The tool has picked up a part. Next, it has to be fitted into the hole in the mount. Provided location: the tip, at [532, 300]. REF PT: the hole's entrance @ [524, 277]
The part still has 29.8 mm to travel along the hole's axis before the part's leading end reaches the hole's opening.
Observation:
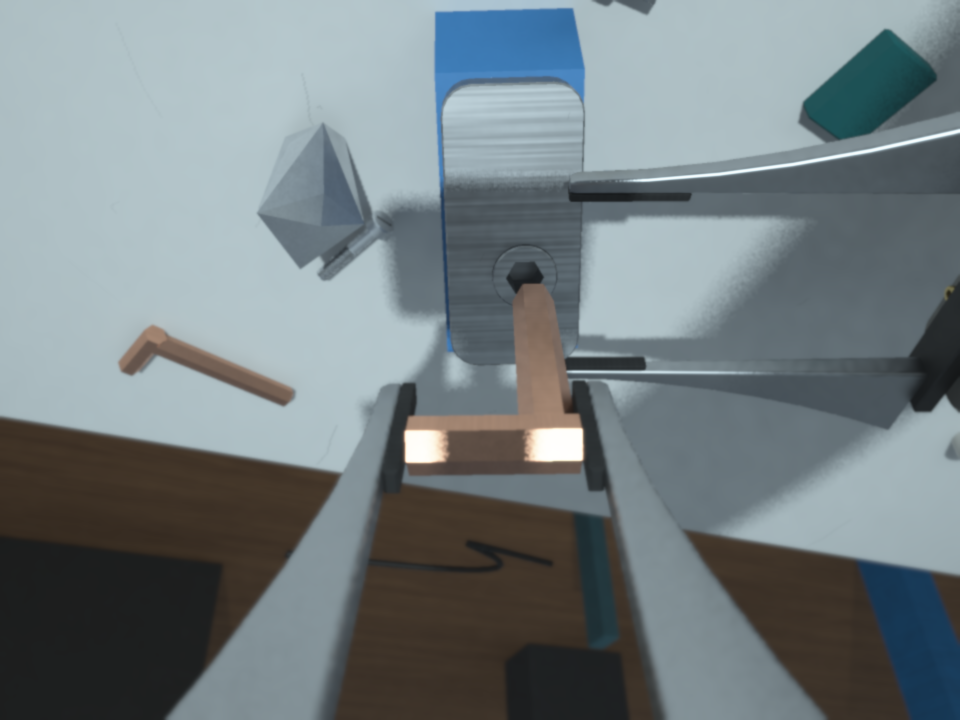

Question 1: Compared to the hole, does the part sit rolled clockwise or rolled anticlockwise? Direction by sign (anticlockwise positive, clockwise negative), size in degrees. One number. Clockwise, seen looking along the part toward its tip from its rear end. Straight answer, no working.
0

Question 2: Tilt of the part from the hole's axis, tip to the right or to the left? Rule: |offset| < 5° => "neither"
neither

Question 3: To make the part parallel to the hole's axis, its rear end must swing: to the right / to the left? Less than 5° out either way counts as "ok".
ok

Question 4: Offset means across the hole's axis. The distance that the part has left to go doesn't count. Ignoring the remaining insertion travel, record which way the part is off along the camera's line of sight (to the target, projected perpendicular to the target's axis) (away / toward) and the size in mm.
Toward, 5.1 mm

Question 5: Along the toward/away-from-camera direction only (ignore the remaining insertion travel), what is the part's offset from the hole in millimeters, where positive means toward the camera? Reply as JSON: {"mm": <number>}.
{"mm": 5.1}
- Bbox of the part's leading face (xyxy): [516, 285, 549, 314]
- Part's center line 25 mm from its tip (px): [538, 345]
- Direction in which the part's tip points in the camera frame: [0.02, -0.42, 0.91]
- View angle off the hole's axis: 20°
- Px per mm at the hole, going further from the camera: 3.6
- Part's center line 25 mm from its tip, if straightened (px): [542, 345]
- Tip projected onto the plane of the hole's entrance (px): [523, 258]
